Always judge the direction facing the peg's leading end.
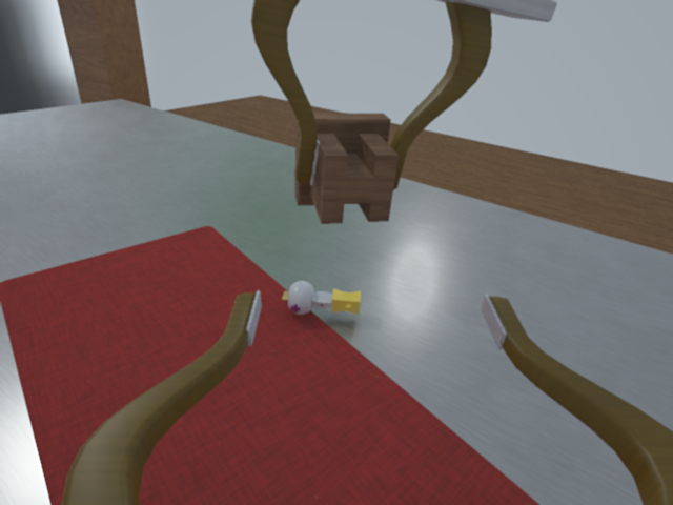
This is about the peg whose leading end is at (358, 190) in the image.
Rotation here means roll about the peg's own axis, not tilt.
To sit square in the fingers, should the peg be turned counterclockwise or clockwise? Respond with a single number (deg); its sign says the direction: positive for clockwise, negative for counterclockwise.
7
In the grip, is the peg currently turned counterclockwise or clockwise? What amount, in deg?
Counterclockwise, 7 degrees
